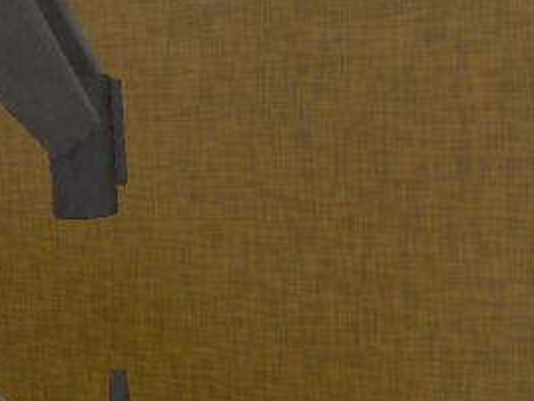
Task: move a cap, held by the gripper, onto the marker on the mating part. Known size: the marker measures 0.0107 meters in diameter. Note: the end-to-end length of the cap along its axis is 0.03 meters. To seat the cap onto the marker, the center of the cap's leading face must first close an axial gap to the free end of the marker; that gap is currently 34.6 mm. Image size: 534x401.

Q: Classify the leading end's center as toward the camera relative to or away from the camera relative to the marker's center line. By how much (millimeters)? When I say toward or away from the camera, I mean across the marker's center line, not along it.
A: Hard to tell from this view: somewhere between 6.0 mm toward and 5.0 mm away. I'd look again from closer, or from another side.
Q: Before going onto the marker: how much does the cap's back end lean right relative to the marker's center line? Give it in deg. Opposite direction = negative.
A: -1
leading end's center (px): (86, 214)
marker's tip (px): (117, 369)
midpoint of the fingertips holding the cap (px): (92, 138)
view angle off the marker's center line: 80°
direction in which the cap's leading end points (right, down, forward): [0.05, 0.98, 0.17]
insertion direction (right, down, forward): [0.04, 0.99, 0.12]
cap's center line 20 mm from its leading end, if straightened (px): (80, 123)
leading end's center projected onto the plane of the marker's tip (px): (95, 370)
